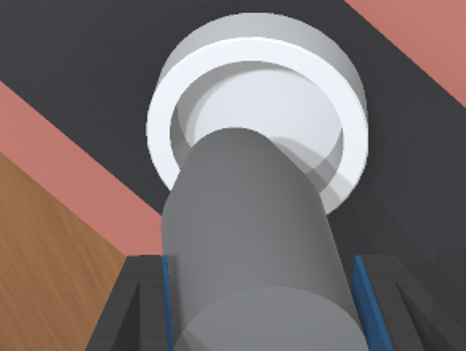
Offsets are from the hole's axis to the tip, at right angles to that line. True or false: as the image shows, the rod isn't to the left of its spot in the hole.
False
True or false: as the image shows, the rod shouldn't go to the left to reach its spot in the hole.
True
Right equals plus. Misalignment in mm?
-3.0 mm
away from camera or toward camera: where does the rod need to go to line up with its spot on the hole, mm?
toward camera, 1.6 mm
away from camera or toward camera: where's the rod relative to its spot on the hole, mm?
away from camera, 1.6 mm
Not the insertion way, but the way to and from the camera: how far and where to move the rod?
1.6 mm closer to the camera
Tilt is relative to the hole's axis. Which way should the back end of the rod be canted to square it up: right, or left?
It should be canted left.
